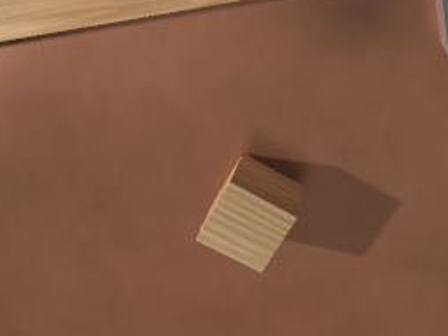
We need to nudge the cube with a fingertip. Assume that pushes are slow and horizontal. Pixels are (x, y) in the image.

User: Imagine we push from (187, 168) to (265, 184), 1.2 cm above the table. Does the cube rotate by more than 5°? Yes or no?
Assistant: Yes
